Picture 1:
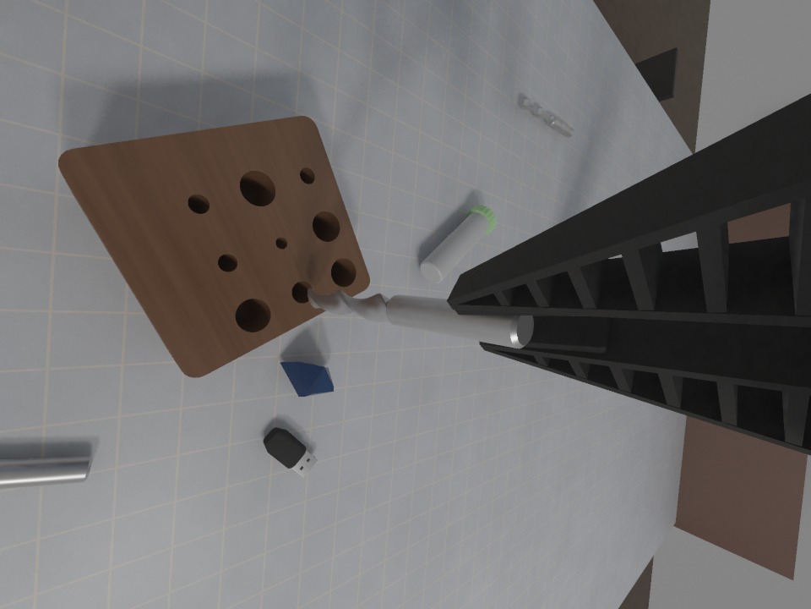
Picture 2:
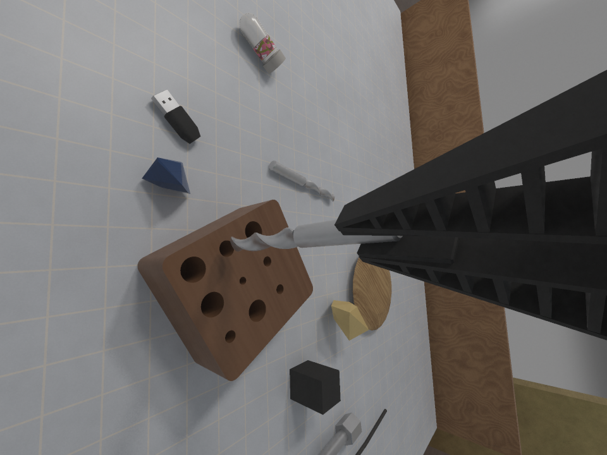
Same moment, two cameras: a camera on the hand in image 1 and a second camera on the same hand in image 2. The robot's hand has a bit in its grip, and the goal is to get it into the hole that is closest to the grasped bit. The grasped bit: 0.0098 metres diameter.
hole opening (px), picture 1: (302, 292)
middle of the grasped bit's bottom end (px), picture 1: (313, 298)
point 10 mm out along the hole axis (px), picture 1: (312, 293)
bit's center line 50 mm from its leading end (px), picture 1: (387, 308)
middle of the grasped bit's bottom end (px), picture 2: (234, 244)
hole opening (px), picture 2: (226, 248)
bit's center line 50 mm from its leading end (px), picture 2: (293, 237)
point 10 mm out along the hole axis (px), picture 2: (236, 247)
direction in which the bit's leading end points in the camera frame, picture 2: [-0.71, 0.11, 0.70]
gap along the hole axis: 9.9 mm
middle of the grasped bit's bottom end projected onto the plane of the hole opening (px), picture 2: (225, 245)
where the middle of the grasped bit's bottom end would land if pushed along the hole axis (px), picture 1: (303, 297)

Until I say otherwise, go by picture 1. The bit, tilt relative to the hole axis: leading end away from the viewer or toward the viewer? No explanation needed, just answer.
toward

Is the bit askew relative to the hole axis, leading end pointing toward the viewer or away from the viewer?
toward

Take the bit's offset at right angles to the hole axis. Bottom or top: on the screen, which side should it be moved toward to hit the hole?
top

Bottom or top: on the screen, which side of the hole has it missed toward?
bottom

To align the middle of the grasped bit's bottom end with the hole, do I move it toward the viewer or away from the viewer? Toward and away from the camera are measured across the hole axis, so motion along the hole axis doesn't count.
toward

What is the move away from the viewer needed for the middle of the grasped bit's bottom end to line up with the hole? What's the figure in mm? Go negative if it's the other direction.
-0.9

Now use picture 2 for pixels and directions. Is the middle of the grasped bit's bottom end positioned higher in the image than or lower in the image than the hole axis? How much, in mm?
higher, 2.2 mm
